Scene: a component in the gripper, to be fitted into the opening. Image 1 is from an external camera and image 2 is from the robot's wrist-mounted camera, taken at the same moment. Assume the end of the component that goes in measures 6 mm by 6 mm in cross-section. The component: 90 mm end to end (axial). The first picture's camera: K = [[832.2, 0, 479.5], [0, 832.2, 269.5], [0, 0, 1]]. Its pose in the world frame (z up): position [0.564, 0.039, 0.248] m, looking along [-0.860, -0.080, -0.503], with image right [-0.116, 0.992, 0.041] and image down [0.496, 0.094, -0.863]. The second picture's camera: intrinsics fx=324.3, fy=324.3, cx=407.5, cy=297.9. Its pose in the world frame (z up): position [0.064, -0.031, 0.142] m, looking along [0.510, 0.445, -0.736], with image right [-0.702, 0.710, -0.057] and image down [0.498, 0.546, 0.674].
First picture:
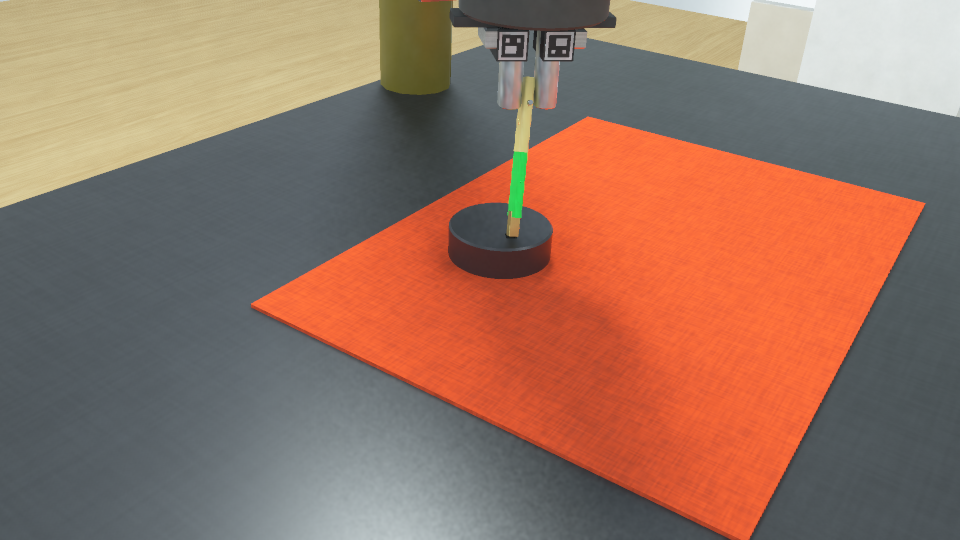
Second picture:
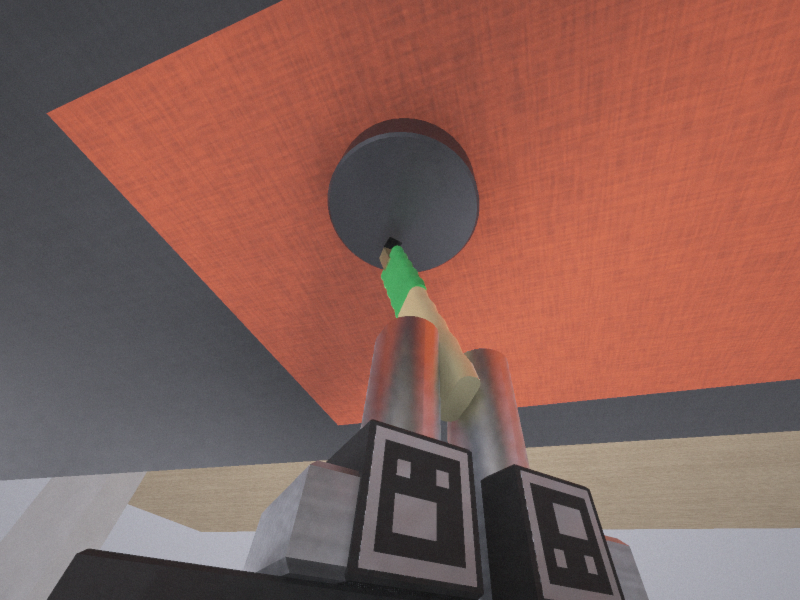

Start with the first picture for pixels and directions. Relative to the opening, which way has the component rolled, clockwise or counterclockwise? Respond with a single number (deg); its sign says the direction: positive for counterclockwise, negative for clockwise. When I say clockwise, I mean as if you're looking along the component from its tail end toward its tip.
4

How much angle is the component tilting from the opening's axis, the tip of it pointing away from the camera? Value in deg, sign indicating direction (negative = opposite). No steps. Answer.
-22

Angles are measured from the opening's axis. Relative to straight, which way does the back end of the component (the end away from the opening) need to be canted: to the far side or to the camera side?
Camera side

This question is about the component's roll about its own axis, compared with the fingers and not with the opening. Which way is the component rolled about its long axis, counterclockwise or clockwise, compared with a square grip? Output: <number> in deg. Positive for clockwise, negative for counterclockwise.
-5

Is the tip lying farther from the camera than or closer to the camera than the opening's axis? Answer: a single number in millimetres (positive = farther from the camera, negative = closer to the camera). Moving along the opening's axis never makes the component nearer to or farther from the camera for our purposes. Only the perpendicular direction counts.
-4.4

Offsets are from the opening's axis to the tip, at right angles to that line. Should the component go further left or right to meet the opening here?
left

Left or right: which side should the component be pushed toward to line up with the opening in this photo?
left

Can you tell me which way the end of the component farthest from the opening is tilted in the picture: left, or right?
Right

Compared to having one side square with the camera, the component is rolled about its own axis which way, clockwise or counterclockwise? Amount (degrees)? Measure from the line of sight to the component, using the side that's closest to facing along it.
Can't tell exactly from this view: somewhere between 22° clockwise and 23° counterclockwise. A closer look or another angle would help.

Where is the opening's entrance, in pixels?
[510, 236]

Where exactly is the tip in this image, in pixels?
[512, 235]

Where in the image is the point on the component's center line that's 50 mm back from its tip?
[521, 149]

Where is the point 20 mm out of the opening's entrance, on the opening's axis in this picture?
[513, 205]

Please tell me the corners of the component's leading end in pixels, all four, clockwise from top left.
[505, 234], [515, 235], [518, 236], [508, 236]

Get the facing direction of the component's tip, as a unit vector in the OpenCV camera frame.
[-0.09, 0.98, 0.15]

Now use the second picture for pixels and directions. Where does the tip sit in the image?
[387, 255]

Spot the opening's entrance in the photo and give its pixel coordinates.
[392, 244]

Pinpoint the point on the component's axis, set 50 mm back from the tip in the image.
[413, 307]

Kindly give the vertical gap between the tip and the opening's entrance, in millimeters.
2.4 mm

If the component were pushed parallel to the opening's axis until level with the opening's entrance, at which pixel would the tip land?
[388, 251]

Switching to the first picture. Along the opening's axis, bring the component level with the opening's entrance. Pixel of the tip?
[512, 239]

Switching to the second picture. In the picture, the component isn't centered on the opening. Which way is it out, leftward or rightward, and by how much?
Leftward, 1.6 mm

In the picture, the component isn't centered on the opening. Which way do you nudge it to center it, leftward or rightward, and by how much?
Rightward, 1.6 mm
